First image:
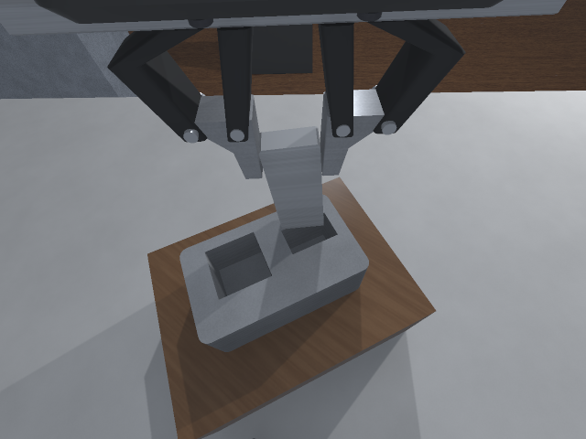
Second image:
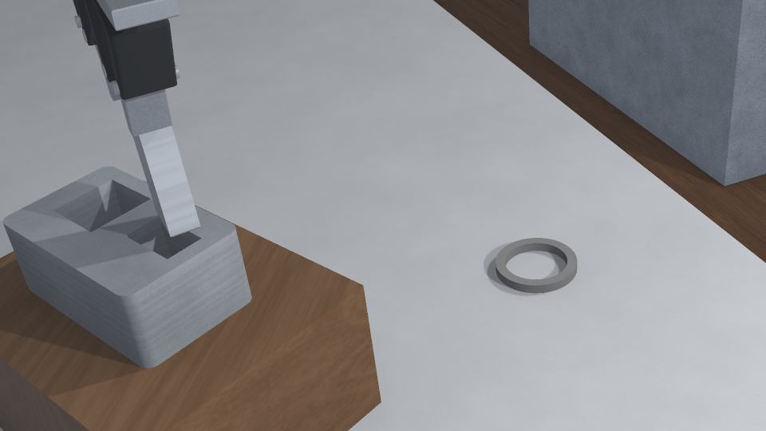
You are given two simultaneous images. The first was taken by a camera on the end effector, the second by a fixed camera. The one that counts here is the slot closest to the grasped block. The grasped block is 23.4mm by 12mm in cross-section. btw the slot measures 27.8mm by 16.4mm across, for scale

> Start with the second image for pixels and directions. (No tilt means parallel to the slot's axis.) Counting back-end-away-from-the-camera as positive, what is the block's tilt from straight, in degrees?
3 degrees
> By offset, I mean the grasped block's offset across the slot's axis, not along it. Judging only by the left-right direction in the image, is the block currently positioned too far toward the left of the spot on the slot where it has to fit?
No
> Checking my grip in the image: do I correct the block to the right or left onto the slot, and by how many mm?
Left, 7.3 mm
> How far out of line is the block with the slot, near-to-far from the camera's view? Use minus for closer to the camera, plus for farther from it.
+4.1 mm
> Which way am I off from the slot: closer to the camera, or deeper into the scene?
Deeper into the scene.
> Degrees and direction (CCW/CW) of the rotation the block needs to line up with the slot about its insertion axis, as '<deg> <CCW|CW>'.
22 CCW
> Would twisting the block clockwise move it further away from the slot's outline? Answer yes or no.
Yes
